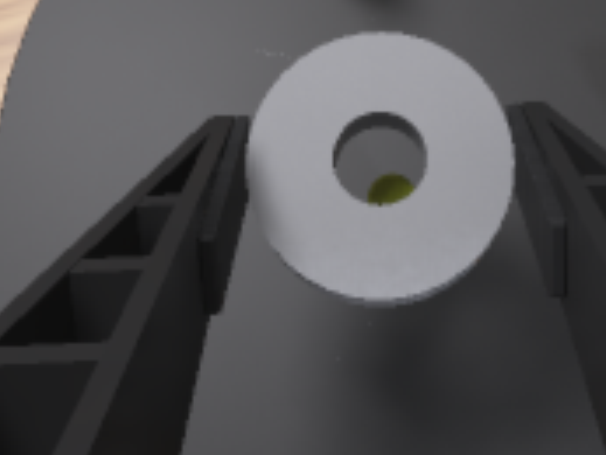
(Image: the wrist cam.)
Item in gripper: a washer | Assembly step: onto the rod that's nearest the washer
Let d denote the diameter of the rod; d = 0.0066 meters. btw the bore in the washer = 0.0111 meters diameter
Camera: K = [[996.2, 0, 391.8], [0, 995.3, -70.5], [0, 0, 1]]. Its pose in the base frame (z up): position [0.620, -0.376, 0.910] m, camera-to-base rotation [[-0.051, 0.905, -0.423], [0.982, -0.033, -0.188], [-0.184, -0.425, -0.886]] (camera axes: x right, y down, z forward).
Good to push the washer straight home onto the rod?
Yes. It's lined up and straight, so slide it straight on.
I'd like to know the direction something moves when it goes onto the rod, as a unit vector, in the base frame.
[0.04, -0.18, -0.98]
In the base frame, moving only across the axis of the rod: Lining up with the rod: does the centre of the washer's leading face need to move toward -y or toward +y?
+y
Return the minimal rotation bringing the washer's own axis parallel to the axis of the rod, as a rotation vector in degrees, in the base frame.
[0, 0, 0]
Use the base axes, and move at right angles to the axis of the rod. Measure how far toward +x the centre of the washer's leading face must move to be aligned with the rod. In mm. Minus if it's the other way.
-0.2
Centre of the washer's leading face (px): (380, 171)
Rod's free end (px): (392, 196)
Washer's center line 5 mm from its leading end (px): (380, 161)
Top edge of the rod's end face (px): (392, 176)
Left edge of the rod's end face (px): (371, 196)
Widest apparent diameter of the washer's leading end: 256 px
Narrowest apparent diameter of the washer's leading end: 253 px
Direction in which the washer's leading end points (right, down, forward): [0.00, 0.46, 0.89]
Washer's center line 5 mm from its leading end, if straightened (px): (380, 161)
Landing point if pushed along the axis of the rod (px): (381, 197)
